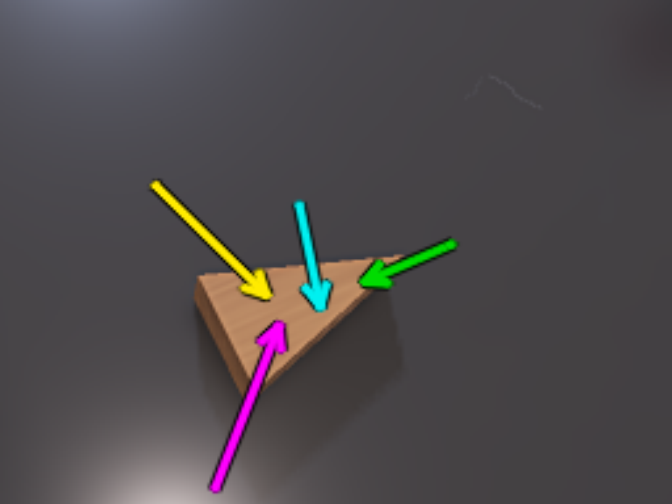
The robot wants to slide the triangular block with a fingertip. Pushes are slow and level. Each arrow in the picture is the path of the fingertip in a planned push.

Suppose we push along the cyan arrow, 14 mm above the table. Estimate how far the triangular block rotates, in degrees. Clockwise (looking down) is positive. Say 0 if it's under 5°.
21
